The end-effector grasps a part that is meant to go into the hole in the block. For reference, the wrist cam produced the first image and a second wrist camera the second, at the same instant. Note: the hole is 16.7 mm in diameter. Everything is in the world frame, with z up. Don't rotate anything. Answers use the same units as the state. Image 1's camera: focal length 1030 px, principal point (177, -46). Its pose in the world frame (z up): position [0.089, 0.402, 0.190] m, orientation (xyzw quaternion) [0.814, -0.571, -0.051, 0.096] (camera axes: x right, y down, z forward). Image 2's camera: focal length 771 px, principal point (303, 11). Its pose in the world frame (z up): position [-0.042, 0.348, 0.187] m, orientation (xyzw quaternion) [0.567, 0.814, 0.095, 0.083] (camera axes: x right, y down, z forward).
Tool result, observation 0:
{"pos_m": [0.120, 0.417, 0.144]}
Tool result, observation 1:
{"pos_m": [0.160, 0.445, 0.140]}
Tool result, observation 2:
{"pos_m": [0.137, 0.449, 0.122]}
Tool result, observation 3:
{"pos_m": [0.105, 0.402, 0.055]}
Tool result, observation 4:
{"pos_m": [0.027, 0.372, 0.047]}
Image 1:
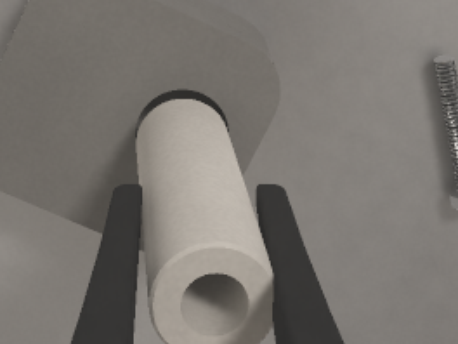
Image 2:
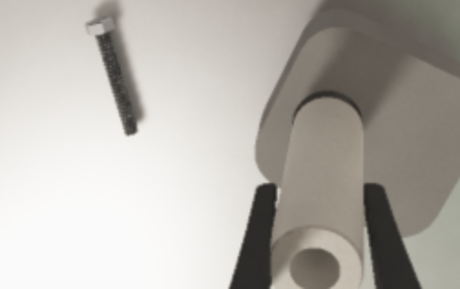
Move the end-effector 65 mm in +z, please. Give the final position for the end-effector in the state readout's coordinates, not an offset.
[0.027, 0.372, 0.112]
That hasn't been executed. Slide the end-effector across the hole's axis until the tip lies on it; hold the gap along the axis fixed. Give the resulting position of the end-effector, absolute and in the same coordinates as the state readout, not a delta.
[0.027, 0.372, 0.047]
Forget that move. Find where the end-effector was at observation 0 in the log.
[0.120, 0.417, 0.144]
